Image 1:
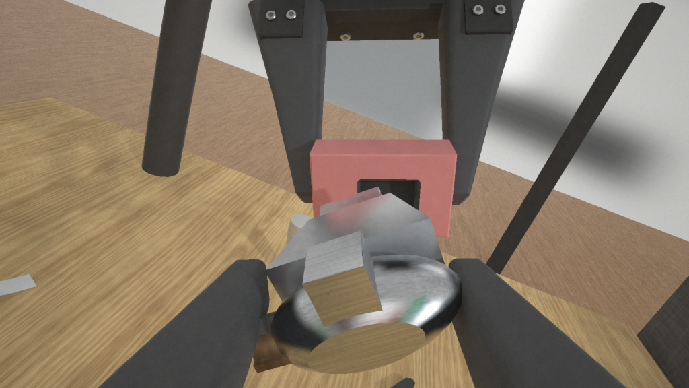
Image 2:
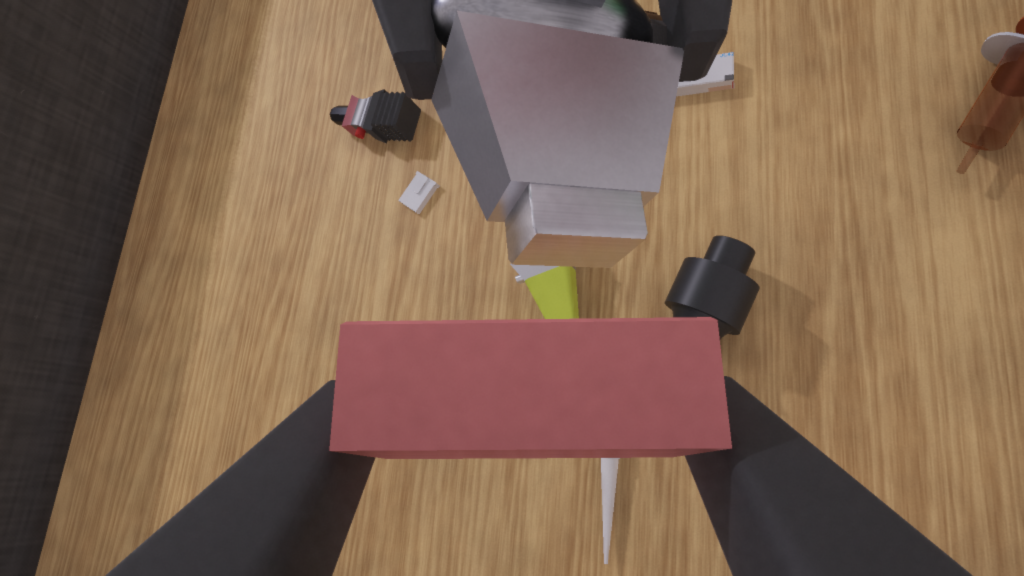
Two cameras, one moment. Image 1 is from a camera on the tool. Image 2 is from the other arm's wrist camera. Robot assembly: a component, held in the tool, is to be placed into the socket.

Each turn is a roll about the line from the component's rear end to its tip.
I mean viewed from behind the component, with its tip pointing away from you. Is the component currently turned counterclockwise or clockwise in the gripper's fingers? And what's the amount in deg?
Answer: Counterclockwise, 19°
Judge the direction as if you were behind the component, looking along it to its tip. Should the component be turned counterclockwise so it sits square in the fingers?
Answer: No
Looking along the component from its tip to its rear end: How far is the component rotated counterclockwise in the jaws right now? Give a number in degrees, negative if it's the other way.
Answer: -19
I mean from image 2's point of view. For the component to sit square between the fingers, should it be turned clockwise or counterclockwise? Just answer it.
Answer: Counterclockwise
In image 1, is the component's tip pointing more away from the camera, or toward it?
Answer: Away
